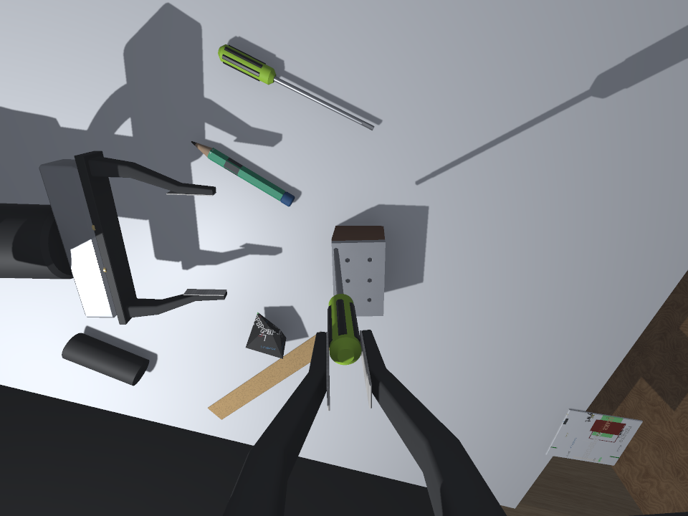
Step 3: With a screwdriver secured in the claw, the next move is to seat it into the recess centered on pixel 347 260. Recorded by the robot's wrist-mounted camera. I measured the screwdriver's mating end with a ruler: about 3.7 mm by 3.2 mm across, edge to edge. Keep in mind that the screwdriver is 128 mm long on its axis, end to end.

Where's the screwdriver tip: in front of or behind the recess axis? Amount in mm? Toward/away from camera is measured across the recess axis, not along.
19.0 mm in front
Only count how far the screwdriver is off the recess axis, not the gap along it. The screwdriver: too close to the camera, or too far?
Too close
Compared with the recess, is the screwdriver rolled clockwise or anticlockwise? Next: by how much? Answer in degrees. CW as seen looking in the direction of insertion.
Unclear from this view: somewhere between 22° clockwise and 33° anticlockwise. A closer look or another angle would help.
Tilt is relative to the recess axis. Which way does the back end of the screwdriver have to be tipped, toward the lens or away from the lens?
Away from the lens
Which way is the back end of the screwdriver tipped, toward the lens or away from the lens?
Toward the lens
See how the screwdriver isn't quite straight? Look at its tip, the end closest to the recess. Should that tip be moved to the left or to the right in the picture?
Right
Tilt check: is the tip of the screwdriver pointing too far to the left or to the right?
left
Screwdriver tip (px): (335, 250)
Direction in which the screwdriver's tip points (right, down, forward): [-0.05, -0.33, 0.94]
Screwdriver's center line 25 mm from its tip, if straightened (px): (335, 264)
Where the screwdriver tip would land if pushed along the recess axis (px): (336, 238)
